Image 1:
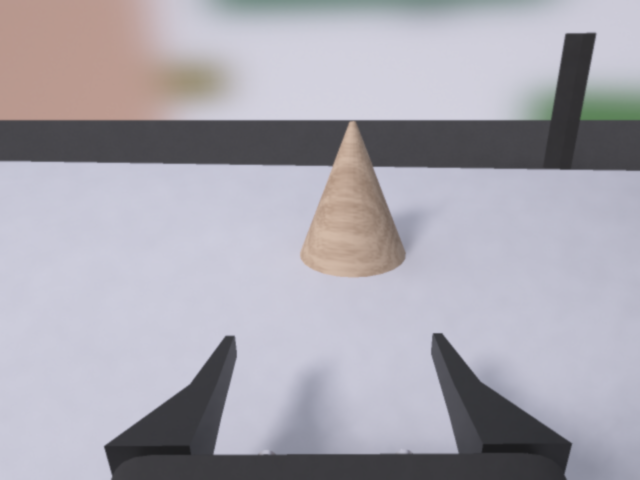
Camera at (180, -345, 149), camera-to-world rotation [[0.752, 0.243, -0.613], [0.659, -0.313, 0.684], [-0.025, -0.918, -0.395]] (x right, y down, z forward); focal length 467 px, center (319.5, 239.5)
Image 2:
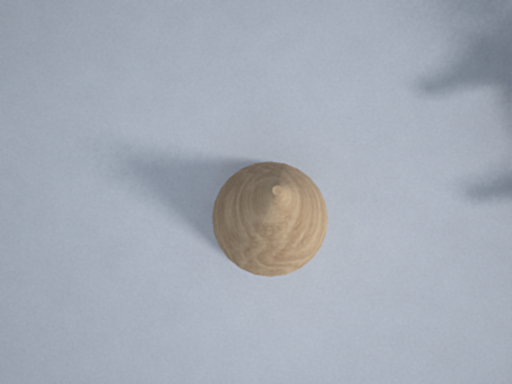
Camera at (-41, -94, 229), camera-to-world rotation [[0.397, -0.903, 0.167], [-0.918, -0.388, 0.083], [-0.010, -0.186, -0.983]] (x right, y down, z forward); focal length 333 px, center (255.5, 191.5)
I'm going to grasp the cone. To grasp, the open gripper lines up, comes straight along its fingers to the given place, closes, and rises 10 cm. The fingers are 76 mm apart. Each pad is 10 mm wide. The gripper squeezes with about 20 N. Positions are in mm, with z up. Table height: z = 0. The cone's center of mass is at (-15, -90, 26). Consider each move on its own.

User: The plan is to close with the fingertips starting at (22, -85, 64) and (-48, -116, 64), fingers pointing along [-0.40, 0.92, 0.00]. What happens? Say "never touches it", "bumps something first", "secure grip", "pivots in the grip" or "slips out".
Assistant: slips out

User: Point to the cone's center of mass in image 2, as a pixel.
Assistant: (271, 212)

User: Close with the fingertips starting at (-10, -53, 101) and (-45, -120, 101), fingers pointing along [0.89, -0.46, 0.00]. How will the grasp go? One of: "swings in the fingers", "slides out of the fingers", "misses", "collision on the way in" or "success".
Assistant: misses
